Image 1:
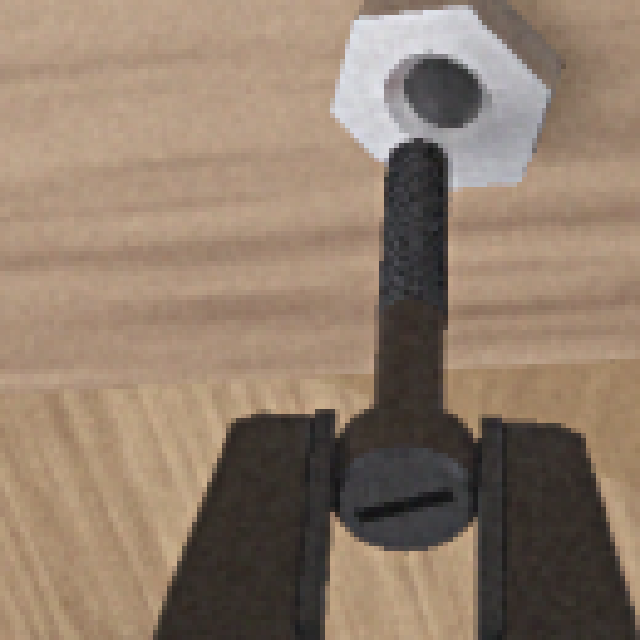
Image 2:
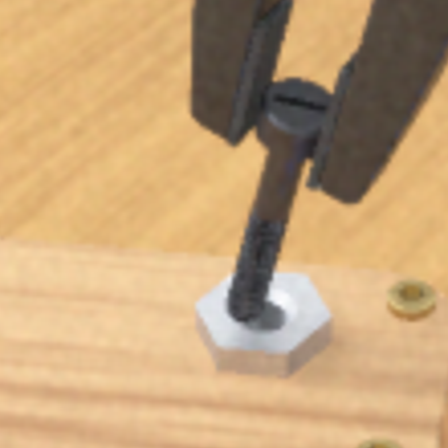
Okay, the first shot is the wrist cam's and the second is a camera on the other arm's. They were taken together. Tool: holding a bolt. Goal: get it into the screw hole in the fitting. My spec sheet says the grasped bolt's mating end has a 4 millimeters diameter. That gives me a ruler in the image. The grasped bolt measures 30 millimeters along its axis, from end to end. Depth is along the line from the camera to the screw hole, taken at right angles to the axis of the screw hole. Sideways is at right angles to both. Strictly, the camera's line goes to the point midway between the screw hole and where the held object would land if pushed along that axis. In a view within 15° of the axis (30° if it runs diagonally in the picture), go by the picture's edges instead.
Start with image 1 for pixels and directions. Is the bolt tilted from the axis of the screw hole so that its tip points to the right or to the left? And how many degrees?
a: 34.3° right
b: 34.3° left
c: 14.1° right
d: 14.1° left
d
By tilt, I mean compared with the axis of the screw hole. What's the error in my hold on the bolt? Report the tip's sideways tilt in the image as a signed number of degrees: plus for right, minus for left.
-14.1°
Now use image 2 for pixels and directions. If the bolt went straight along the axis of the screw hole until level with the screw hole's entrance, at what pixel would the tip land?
(244, 326)
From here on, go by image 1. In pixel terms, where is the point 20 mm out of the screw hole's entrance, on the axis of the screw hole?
(339, 299)
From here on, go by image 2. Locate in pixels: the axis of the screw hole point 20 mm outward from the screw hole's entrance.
(257, 155)
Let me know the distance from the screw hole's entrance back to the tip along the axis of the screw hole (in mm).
2.3
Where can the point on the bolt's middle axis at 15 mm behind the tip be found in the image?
(271, 209)
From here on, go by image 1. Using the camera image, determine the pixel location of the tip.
(418, 163)
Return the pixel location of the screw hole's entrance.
(438, 102)
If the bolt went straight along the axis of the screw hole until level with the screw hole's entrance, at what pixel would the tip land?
(428, 142)
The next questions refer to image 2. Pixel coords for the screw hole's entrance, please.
(262, 310)
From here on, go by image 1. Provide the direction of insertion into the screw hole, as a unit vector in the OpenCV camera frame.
[0.25, -0.61, 0.75]
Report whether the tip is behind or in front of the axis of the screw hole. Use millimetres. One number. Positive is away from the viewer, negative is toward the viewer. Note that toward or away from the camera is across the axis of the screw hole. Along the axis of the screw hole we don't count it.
3.1
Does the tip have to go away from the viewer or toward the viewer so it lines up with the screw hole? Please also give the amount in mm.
3.1 mm toward
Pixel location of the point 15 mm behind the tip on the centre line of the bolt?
(411, 323)
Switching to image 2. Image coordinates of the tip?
(243, 309)
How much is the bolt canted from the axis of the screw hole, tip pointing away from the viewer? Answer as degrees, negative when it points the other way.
8.2
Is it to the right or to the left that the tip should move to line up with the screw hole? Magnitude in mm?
2.0 mm right
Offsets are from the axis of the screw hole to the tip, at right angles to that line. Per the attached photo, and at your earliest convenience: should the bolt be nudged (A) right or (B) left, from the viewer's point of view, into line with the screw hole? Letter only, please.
A
